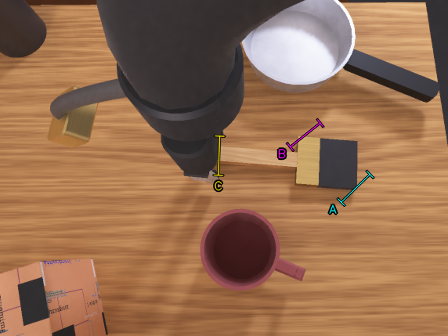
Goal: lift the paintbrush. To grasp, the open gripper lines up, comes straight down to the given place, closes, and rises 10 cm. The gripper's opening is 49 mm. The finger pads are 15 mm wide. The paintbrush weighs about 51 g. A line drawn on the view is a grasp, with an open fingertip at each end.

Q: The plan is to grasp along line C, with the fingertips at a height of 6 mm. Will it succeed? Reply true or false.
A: true
